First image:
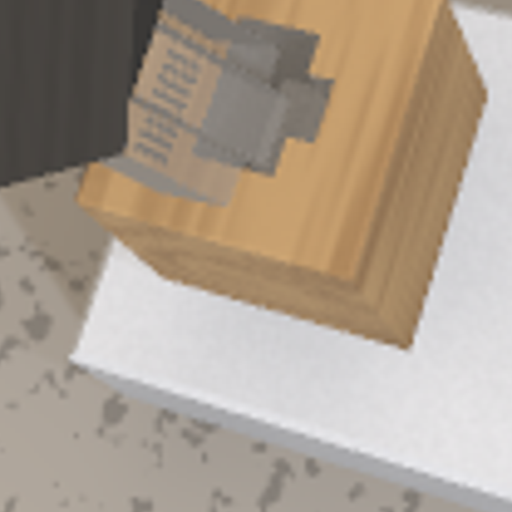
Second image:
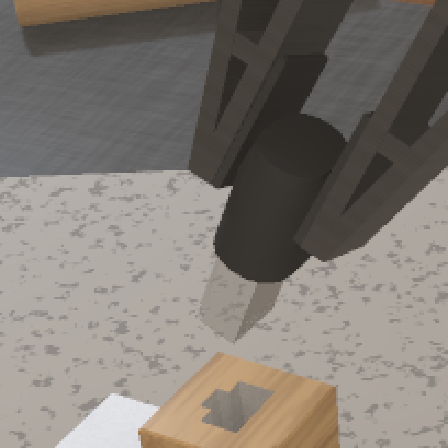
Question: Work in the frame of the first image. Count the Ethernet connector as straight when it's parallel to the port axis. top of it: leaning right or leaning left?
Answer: left

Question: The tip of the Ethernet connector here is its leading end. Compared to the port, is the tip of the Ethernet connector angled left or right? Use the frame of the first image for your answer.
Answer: Right.

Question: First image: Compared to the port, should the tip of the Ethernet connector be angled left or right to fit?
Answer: Left.

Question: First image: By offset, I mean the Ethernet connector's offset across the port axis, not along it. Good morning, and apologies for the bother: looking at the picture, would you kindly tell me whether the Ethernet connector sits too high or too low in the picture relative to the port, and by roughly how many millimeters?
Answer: Too low, by 7 mm

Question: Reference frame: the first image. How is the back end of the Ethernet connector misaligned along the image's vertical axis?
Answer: Tilted up

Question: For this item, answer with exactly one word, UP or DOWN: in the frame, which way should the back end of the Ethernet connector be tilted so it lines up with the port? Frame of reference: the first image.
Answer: DOWN

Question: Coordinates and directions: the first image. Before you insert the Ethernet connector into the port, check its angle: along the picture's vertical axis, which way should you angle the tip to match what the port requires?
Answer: Up
